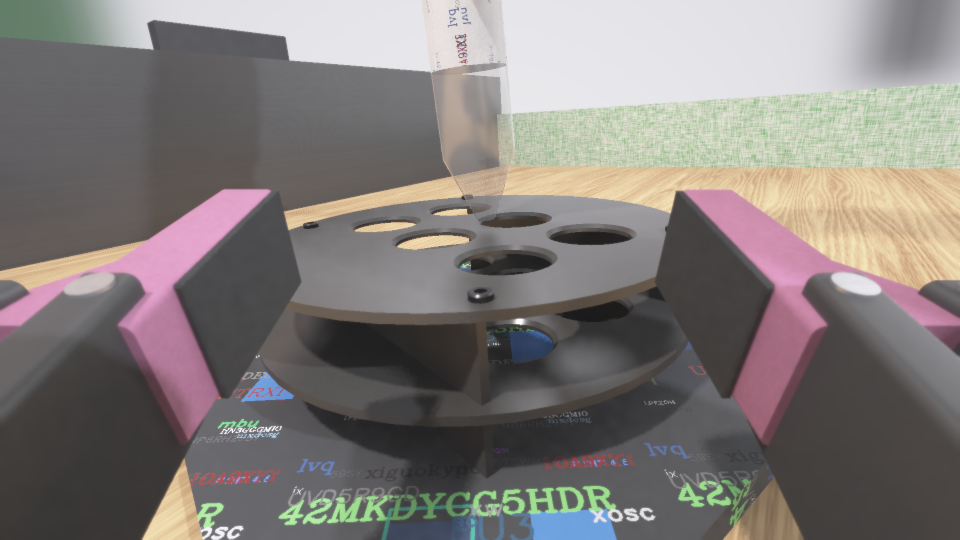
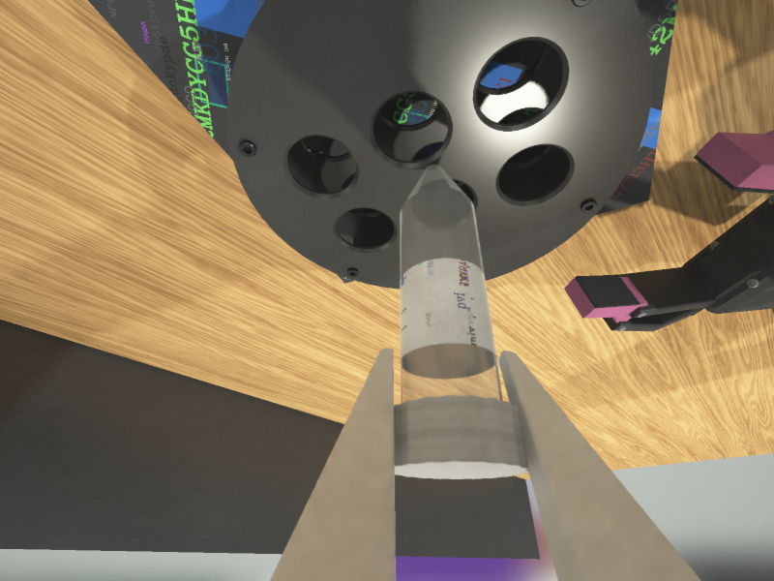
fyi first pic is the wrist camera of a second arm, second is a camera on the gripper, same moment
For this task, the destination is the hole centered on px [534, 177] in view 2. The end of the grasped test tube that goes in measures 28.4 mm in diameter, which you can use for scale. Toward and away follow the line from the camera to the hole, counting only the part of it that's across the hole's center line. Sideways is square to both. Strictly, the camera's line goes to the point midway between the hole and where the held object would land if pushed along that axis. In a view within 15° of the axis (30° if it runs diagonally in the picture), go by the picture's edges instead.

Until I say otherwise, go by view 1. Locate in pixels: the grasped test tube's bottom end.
x=486, y=219
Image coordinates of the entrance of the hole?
x=505, y=258
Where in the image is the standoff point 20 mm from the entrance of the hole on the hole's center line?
x=502, y=195
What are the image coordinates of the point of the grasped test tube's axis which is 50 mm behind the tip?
x=471, y=88
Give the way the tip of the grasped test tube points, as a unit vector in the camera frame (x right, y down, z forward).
[0.11, 0.95, 0.30]
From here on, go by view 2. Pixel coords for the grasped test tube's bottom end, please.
x=433, y=171
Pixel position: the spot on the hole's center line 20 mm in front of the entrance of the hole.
x=544, y=208
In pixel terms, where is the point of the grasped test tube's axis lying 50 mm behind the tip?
x=440, y=267
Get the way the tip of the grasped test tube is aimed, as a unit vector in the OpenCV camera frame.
[0.02, -0.84, 0.54]
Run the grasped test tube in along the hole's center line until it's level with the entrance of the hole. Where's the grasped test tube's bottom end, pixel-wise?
x=433, y=166
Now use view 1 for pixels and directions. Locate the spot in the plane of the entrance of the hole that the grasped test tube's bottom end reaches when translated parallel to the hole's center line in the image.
x=486, y=227
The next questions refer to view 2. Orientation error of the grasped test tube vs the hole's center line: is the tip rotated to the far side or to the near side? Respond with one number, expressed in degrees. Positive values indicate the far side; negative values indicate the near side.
-3
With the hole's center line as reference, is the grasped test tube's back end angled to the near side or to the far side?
far side
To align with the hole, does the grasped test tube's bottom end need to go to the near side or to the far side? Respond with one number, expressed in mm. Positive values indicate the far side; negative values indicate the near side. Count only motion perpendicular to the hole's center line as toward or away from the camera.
22
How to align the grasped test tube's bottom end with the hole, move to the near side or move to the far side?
far side
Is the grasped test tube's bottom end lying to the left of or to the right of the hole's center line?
left
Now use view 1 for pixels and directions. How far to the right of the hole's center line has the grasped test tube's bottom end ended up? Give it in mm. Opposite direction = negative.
-6
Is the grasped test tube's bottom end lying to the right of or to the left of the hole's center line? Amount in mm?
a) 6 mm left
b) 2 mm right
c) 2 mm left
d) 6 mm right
a
